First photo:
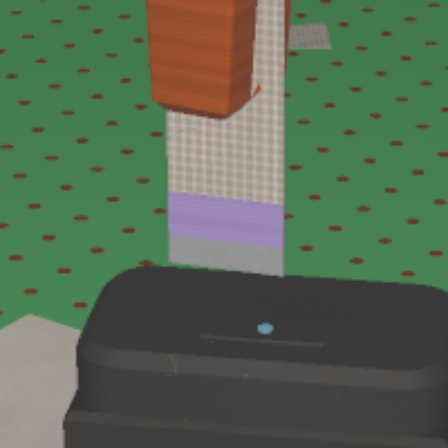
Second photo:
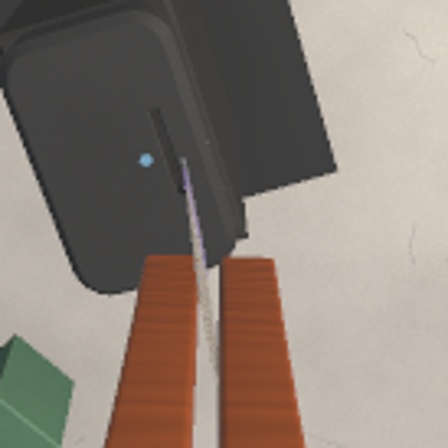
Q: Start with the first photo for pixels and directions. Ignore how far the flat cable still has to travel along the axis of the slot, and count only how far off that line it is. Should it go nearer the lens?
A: No
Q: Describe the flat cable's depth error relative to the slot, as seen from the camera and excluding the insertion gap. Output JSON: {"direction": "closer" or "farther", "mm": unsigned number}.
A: {"direction": "closer", "mm": 2.5}
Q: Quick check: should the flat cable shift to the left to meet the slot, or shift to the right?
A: It should shift to the right.
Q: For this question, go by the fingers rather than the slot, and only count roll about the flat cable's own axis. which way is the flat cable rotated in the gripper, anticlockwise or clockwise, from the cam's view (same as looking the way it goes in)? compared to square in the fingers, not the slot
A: anticlockwise
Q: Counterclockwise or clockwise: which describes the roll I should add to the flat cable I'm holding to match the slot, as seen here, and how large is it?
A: Counterclockwise, 6°.
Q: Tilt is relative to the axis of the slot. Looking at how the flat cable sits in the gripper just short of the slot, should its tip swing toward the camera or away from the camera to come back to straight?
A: Its tip should swing 4° toward the camera.
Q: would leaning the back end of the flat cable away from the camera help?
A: yes
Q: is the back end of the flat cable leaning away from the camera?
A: no
